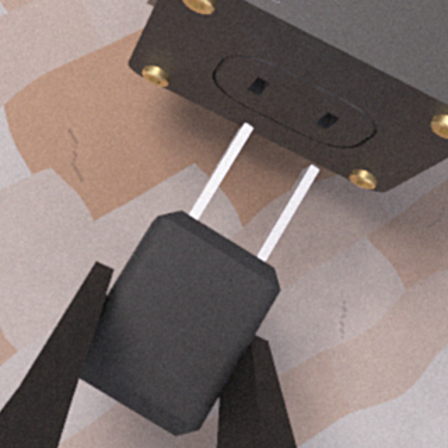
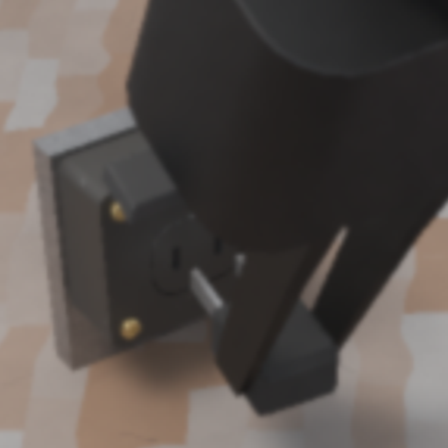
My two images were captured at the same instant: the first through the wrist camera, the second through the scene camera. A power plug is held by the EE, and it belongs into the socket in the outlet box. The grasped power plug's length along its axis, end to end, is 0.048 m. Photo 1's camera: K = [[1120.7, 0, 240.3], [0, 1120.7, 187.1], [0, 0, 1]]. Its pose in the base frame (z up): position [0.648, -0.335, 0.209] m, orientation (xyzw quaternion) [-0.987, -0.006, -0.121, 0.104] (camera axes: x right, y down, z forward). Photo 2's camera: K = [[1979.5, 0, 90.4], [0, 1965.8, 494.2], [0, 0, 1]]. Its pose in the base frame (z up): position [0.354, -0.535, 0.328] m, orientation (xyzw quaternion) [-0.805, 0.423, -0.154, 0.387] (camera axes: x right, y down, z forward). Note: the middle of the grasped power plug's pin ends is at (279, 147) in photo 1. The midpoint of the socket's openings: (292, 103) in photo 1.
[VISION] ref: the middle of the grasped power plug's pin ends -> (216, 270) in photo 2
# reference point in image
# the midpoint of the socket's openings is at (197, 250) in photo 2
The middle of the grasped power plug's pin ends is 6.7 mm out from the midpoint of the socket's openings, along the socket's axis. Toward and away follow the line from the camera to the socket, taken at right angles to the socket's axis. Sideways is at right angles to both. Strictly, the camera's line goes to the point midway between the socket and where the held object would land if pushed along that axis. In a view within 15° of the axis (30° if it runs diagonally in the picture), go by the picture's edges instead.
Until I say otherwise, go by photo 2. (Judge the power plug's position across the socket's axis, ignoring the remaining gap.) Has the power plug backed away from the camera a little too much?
Yes
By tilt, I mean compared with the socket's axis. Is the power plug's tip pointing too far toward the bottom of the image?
No
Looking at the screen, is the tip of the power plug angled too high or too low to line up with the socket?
Too high
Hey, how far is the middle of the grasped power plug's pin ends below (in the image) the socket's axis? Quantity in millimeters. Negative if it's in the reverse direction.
0.8
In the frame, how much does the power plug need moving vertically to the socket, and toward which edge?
0.8 mm, toward the top edge
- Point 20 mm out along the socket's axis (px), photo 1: (245, 211)
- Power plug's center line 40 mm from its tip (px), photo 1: (152, 359)
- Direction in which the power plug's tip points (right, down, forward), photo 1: [0.51, -0.84, 0.19]
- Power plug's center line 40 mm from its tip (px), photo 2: (286, 367)
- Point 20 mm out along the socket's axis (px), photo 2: (239, 286)
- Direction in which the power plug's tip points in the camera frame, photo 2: [-0.39, -0.66, 0.64]
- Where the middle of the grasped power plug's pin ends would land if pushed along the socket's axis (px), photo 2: (202, 258)
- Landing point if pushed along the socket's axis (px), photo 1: (294, 112)
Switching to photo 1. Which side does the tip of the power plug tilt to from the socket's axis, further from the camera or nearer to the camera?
Nearer
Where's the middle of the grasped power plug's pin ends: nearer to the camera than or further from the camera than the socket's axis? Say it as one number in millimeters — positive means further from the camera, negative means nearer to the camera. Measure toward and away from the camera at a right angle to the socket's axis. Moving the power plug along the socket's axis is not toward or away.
3.3
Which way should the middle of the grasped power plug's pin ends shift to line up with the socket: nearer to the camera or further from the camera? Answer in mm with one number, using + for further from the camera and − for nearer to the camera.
-3.3
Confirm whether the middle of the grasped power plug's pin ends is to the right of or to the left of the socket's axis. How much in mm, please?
Right, 0.8 mm
